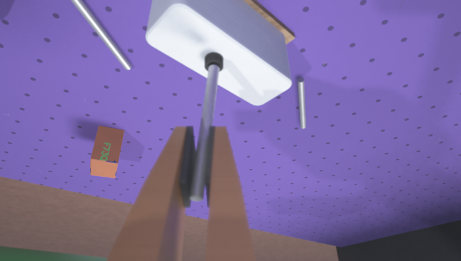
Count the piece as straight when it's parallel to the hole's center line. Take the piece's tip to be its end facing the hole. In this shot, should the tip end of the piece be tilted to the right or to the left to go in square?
It should be tilted to the left.

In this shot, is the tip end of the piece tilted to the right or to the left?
It's tilted to the right.

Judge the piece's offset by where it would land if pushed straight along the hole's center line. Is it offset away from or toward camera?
Toward

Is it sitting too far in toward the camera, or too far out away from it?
Too far in toward the camera

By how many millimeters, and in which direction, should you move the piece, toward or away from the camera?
5.9 mm away from the camera
